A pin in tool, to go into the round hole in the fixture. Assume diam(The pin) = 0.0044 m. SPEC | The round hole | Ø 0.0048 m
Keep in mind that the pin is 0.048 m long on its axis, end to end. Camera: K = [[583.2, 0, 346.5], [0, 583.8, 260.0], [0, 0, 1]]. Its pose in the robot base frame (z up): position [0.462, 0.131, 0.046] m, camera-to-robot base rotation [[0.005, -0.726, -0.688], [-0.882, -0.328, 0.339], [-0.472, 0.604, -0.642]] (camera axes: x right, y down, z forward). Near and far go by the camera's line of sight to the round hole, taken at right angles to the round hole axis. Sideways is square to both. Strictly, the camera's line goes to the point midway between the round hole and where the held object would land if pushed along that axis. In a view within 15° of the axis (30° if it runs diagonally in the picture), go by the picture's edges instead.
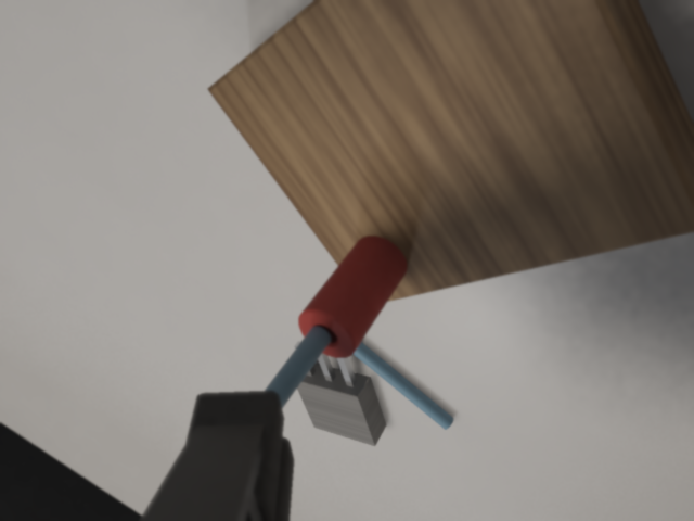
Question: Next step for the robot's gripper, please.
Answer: Move the pin 0.8 mm right. Then slide it straight in.
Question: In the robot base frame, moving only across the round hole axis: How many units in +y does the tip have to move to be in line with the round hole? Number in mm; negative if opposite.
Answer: -0.9
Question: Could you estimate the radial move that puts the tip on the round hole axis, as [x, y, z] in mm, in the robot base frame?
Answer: [0.1, -0.9, 0.0]
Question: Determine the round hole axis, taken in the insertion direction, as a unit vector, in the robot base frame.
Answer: [0.00, 0.00, -1.00]
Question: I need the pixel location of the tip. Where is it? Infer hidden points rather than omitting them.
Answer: (320, 334)
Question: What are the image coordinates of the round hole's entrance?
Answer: (325, 335)
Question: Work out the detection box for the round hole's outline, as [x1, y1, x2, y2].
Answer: [314, 326, 336, 345]
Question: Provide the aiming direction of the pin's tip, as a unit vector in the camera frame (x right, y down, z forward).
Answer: [0.47, -0.60, 0.64]
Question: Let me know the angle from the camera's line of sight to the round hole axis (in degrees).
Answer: 57
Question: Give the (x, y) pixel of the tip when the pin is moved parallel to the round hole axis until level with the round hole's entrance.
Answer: (321, 334)
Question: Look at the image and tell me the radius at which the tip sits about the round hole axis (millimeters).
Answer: 0.9
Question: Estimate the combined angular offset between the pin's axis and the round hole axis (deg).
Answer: 0
